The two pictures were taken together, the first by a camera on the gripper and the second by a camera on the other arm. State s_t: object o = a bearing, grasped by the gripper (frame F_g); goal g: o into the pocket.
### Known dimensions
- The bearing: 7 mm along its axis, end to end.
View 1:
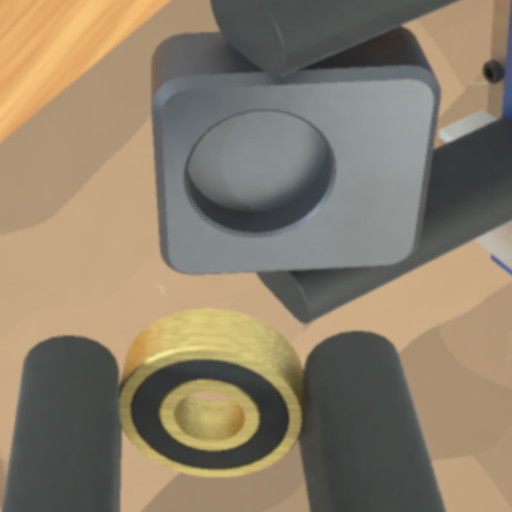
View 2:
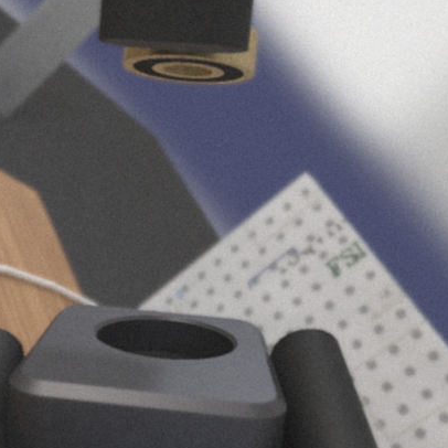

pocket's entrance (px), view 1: (259, 176)
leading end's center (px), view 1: (213, 377)
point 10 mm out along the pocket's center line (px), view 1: (266, 213)
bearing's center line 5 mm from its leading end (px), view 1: (210, 406)
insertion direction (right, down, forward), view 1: [-0.03, -0.62, 0.79]
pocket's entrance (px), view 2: (165, 335)
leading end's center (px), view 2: (187, 70)
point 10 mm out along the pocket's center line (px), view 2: (170, 277)
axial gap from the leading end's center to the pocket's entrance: 0.0436 m
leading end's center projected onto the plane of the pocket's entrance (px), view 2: (166, 319)
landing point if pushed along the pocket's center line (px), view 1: (198, 180)

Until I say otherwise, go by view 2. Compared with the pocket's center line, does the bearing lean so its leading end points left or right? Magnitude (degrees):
left, 1 degree

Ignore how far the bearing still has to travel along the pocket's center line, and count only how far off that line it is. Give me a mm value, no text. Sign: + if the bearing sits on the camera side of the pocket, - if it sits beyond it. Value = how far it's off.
-9.8

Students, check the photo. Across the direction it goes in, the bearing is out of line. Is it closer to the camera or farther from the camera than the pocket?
Farther

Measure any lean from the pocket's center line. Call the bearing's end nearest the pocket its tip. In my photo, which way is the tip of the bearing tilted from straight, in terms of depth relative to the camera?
Toward the camera

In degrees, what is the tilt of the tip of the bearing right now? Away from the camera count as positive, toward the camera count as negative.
-7°
